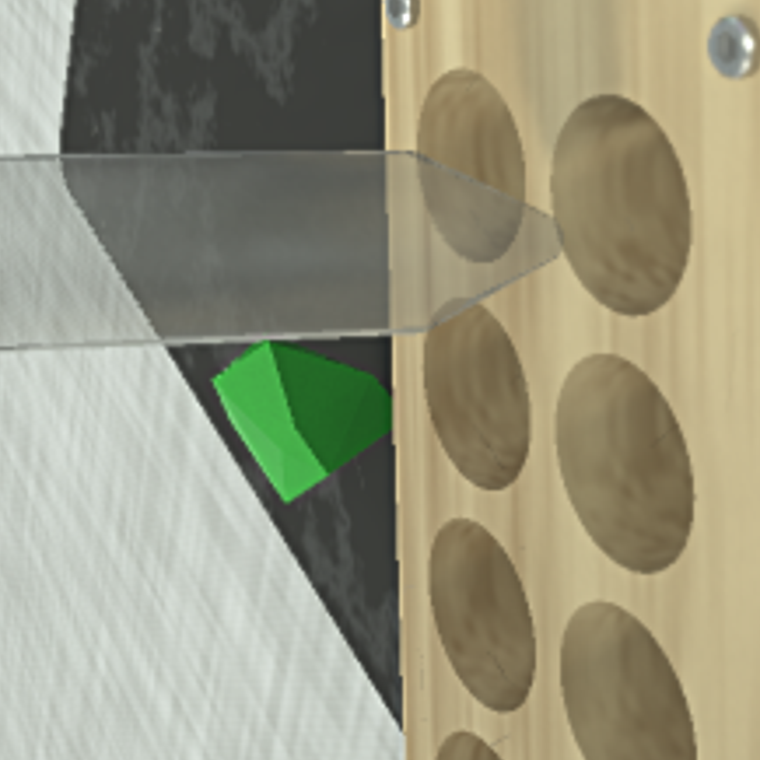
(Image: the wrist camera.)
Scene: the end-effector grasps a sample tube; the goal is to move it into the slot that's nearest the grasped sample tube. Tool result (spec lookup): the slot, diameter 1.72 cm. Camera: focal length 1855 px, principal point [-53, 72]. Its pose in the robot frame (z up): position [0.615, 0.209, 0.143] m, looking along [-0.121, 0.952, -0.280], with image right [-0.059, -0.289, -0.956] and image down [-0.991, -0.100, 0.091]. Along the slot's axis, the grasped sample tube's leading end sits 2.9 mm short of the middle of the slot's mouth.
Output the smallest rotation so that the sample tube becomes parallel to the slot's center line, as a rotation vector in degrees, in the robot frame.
[-1, -5, 0]
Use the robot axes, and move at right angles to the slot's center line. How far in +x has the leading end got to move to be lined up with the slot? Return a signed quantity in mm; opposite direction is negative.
3
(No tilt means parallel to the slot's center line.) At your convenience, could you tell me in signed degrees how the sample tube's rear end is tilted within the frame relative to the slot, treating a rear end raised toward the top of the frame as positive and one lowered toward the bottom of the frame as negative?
+5°
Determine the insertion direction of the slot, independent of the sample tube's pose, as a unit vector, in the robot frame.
[0.00, 0.00, -1.00]
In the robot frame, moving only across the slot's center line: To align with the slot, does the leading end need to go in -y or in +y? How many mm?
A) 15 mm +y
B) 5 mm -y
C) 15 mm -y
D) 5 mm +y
B
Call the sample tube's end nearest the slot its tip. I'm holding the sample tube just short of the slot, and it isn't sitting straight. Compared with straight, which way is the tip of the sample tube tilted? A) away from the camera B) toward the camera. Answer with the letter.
A
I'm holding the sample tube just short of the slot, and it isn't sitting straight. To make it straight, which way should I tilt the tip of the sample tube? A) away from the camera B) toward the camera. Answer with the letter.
B
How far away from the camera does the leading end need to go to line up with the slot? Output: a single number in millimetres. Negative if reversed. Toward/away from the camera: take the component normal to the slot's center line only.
-5
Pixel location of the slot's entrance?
[617, 205]
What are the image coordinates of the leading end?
[549, 237]
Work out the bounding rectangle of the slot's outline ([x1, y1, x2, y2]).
[550, 94, 691, 315]
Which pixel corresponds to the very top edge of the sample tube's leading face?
[547, 215]
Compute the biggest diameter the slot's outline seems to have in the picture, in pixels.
224 px
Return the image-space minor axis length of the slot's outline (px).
136 px
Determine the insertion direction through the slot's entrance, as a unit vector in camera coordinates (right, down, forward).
[0.96, -0.09, 0.28]
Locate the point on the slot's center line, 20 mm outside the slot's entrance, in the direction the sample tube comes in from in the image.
[387, 234]
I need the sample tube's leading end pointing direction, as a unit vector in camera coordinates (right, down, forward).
[0.95, 0.00, 0.30]
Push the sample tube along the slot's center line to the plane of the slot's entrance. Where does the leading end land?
[581, 233]
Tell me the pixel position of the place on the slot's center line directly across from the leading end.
[584, 209]
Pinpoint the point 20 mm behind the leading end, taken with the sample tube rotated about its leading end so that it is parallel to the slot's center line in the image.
[323, 268]
